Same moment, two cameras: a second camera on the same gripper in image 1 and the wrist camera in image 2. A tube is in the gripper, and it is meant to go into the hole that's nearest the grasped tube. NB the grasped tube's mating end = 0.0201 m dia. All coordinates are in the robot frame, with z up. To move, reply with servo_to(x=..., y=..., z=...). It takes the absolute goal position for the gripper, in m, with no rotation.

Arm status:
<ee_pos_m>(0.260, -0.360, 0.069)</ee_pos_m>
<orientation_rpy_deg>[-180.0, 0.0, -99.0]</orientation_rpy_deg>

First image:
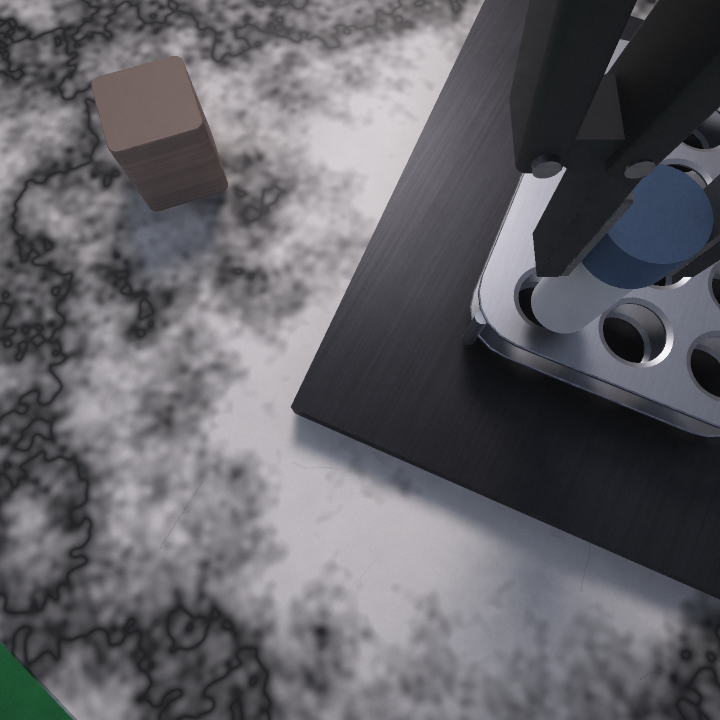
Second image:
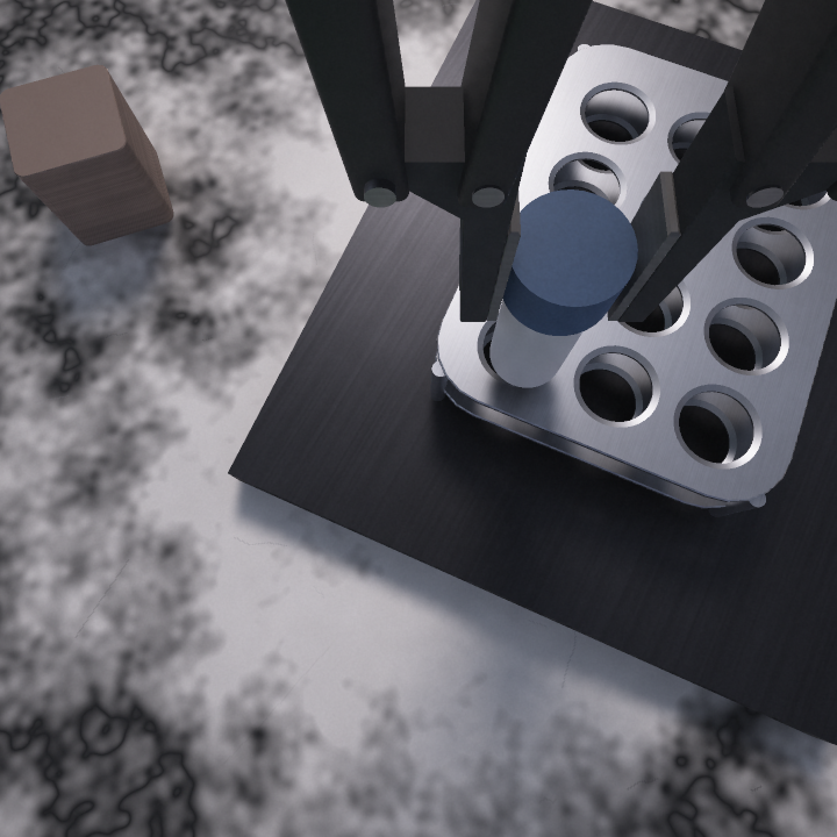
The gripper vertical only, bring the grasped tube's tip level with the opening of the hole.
servo_to(x=0.260, y=-0.360, z=0.060)
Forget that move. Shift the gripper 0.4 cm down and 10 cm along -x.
servo_to(x=0.160, y=-0.360, z=0.065)
